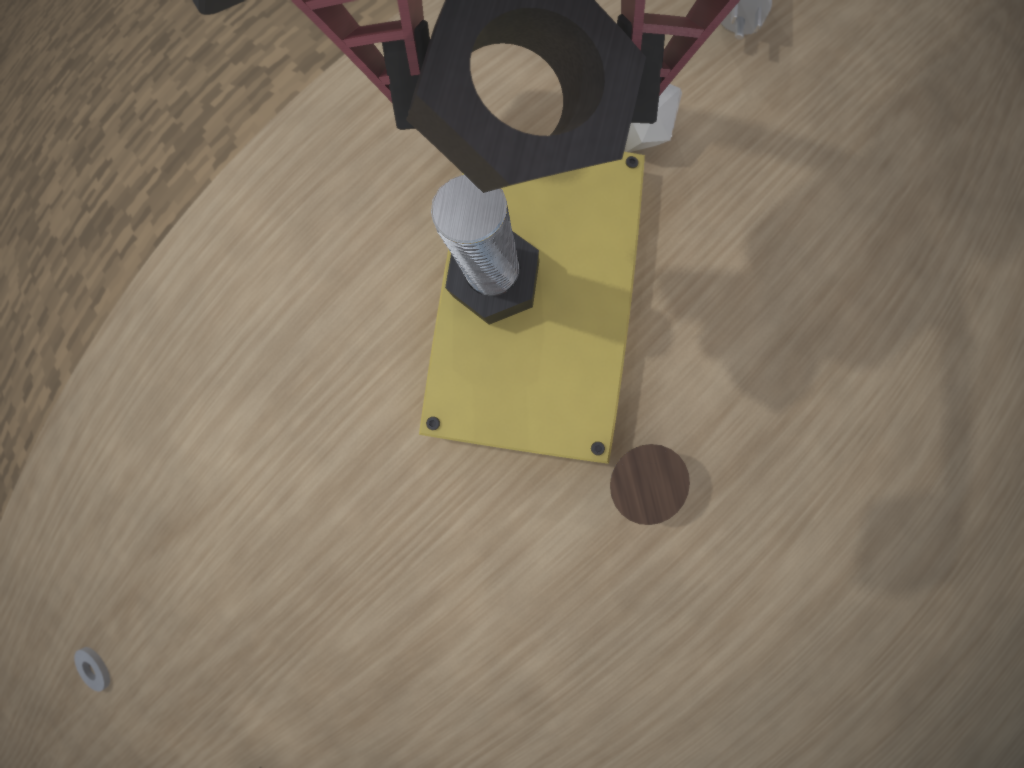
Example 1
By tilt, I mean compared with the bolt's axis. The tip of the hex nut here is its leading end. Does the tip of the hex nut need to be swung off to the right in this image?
Yes.
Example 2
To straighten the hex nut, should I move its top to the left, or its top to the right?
Top to the left
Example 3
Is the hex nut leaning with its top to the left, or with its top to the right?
Top to the right
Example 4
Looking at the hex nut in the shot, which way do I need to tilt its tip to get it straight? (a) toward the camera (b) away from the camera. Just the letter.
a
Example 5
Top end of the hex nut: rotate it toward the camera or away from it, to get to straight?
Away
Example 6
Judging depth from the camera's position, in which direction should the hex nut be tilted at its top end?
Away from the camera's position
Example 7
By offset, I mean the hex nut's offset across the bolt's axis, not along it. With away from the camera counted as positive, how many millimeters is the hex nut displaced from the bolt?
2 mm
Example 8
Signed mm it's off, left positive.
-13 mm
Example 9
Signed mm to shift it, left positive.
13 mm
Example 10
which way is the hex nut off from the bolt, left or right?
right
